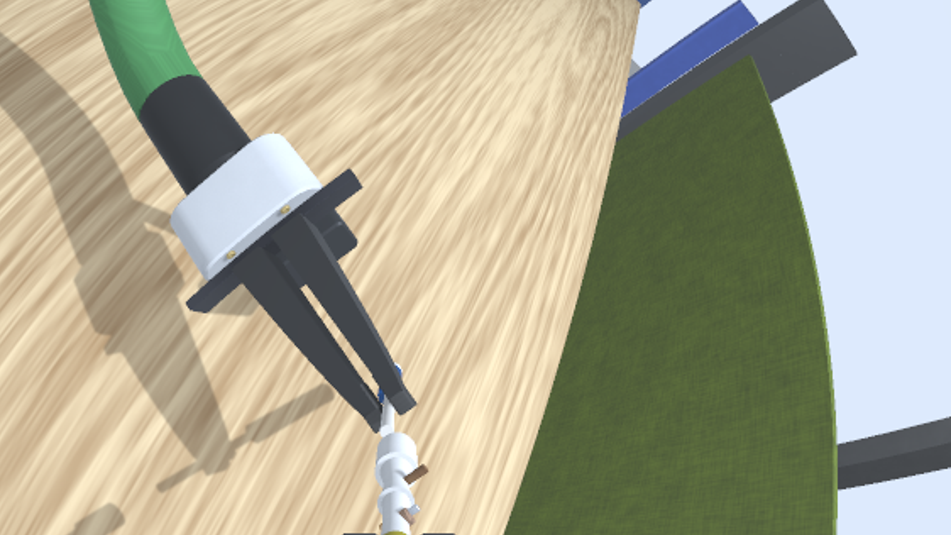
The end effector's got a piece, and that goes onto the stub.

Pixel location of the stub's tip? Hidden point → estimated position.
[386, 431]

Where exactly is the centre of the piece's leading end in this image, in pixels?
[396, 450]

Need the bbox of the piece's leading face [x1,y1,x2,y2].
[377, 432, 416, 468]

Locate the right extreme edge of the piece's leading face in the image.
[416, 451]

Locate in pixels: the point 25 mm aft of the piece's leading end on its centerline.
[396, 478]

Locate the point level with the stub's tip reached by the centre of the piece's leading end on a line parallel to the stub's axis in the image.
[397, 426]

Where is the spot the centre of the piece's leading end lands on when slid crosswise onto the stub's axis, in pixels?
[384, 456]

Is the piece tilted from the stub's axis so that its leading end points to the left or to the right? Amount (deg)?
0°

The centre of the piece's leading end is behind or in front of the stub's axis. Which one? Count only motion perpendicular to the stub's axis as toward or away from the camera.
In front

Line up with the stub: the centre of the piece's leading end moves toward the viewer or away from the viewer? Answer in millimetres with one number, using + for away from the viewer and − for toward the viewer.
2.5
